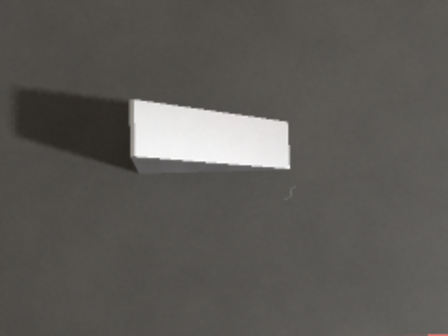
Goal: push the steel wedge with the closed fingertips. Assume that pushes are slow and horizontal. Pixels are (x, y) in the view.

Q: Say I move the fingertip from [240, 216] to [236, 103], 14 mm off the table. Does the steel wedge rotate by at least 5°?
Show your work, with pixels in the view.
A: In the view, it goes mostly up.
The center of mass is at [192, 142].
The push's line passes right of the center of mass.
Pushing up, right of the center of mass, turns it counterclockwise.
Answer: Yes.
